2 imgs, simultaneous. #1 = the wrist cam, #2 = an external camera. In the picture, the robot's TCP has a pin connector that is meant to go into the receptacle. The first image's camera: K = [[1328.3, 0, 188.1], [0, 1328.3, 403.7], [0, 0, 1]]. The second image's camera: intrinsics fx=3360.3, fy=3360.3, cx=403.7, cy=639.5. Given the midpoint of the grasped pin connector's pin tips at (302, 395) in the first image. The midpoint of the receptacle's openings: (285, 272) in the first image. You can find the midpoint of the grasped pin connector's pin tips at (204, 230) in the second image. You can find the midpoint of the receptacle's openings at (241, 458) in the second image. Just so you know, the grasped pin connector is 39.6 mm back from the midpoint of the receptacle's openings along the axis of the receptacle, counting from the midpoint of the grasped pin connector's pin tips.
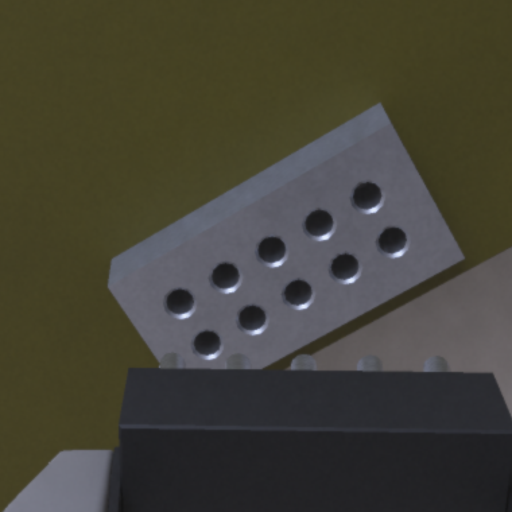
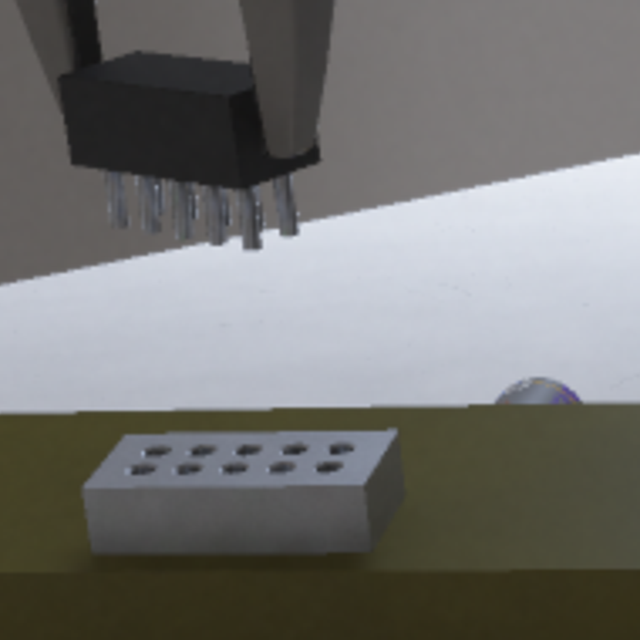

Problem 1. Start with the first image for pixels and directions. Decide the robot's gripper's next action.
Turn the pin connector 31° anticlockwise, as seen from its tail end. Shift the pin connector 1 mm to the right and 1 mm nearer to the camera. Then guide it straight in.

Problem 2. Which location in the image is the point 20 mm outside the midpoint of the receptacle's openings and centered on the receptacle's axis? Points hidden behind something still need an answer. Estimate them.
(295, 325)

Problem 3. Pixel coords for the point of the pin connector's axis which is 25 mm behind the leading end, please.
(313, 496)

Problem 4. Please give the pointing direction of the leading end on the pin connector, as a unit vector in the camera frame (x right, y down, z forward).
[0.03, -0.44, 0.90]

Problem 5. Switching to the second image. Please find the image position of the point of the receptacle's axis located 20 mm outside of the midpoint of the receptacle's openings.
(225, 344)

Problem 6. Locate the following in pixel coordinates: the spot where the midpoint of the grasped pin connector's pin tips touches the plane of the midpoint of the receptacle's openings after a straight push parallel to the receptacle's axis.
(235, 460)

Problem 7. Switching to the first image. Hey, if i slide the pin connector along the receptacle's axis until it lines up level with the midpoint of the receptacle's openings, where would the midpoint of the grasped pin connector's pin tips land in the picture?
(282, 278)

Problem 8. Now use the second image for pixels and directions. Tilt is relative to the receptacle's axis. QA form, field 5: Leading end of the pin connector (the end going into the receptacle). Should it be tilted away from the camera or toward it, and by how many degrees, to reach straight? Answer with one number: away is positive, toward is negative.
2°

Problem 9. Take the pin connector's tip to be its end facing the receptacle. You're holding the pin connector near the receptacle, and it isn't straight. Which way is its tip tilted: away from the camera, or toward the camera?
toward
